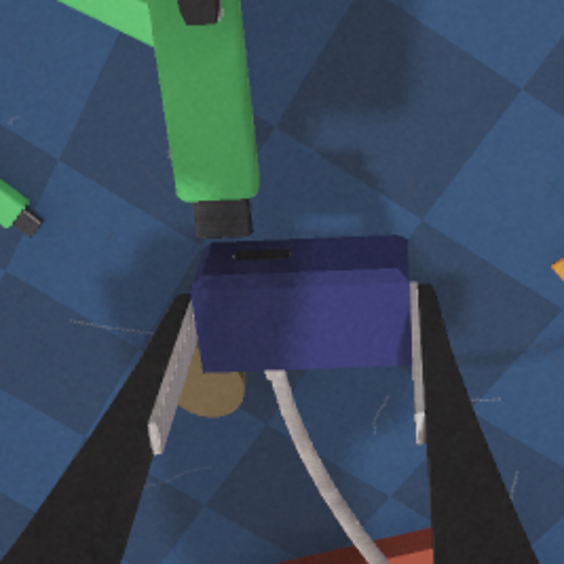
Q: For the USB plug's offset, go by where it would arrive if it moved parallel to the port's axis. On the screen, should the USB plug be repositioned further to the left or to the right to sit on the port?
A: It should be repositioned further to the right.
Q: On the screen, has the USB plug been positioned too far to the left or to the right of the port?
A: It has been positioned too far to the left.
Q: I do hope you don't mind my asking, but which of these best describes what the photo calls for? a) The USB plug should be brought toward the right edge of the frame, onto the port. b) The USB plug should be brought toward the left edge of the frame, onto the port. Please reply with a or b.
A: a
